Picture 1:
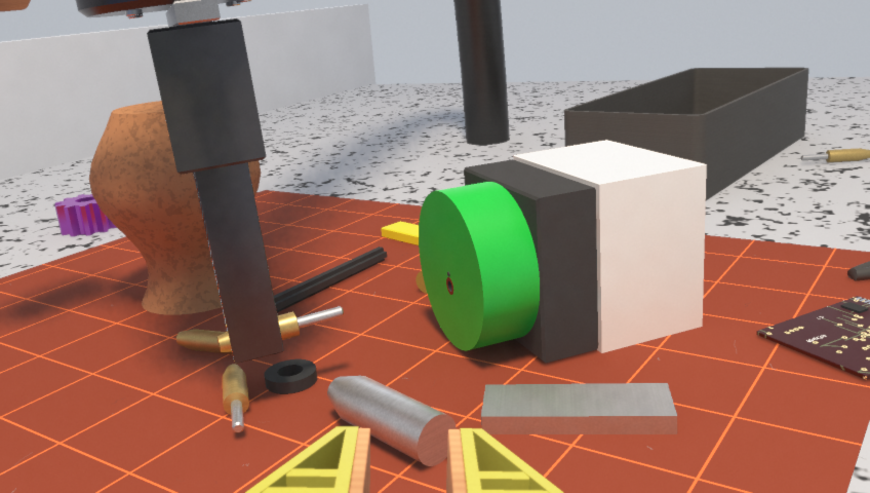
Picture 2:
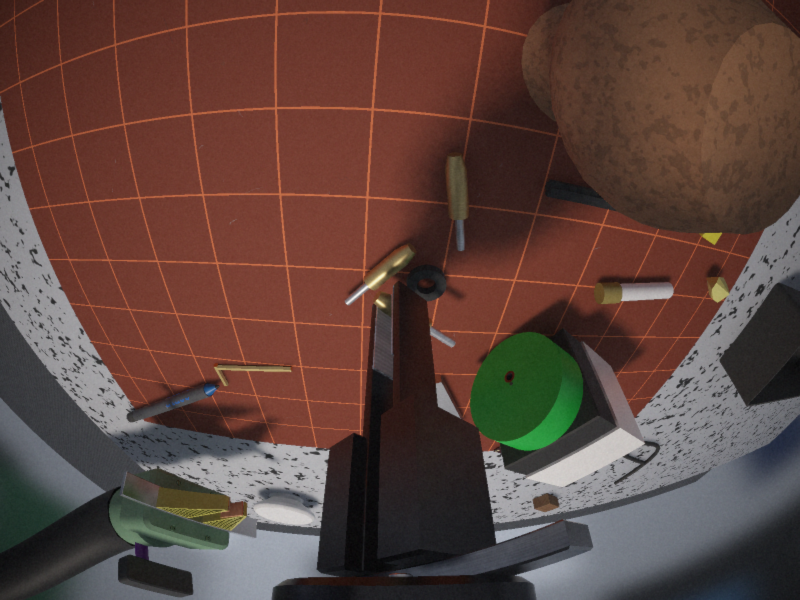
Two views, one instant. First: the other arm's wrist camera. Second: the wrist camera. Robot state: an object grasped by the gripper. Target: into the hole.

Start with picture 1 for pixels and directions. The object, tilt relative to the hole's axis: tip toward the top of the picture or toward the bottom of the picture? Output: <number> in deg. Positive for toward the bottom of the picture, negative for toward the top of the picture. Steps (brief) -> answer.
Tip at (342, 311)
30 mm back along its center line: (263, 332)
If it were straight, that would be at (262, 328)
The difference has a component of 4.0 px toward the bottom of the picture
At about 2.77 px/mm, that's 4.0 / 2.77 = 1.4 mm
Its rear end leans asin(1.4 / 30) = 3° that way, so its tip points toward the top of the picture
=> -3
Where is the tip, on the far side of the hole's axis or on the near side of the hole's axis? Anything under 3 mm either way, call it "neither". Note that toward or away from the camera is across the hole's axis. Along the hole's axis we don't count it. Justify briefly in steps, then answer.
Picture 1: tip at (342, 311), hole at (450, 286)
Picture 2: tip at (453, 344), hole at (509, 376)
Let g be the gap along the axis, d the offset away from picture 1's camera, and s the offset downward in picture 1
s ≈ 0.5 mm
In picture 1 it looks 41.4 mm out along the axis: 0.94 g + 0.35 d = 41.4
In picture 2 it looks -0.3 mm across the axis (down is positive): -0.98 d - 0.22 s = -0.3
Solving: g = 44.0 mm, d = 0.2 mm
=> neither
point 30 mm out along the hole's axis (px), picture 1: (377, 301)
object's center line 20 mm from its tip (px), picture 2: (422, 324)
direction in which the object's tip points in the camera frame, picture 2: [0.78, 0.50, 0.37]
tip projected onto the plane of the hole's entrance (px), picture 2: (509, 375)
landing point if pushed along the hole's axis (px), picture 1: (450, 287)
